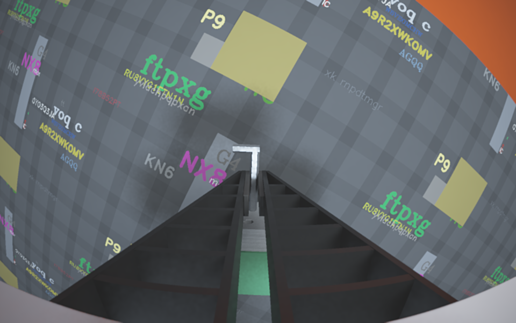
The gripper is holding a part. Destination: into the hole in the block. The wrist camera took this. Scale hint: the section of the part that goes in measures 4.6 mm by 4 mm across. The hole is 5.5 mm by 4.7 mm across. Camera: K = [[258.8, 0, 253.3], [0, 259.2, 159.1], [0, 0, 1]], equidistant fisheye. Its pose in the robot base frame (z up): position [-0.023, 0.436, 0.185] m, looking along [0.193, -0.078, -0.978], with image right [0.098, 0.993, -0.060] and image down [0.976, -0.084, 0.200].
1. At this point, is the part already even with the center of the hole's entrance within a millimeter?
no

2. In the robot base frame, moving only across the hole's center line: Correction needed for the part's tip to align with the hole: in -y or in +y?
-y

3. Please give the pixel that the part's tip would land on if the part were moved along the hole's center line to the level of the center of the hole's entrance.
x=252, y=222

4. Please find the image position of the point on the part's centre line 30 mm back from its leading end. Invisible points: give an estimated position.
x=254, y=153

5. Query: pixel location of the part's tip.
x=252, y=210

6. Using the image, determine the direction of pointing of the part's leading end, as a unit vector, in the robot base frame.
[0.98, -0.13, 0.14]

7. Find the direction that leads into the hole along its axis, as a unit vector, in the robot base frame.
[0.99, -0.11, 0.00]

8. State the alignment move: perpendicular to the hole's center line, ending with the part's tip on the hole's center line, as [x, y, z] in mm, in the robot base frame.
[-0.2, -2.0, -1.2]

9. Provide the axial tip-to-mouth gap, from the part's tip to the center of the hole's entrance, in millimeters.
7.2 mm

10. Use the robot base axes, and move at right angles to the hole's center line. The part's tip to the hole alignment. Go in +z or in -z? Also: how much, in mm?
-z, 1.2 mm

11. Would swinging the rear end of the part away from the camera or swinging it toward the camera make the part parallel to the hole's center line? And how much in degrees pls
toward, 8 degrees

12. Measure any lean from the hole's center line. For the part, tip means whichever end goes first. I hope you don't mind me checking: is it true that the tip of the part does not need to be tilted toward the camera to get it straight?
Yes

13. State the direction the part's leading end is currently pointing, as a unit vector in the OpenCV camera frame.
[-0.04, 1.00, 0.06]

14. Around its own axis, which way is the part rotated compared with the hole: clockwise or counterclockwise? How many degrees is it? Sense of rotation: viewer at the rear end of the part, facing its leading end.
Can't tell exactly from this view: probably between 13 degrees clockwise and 41 degrees counterclockwise. I'd look again from closer, or from another side.
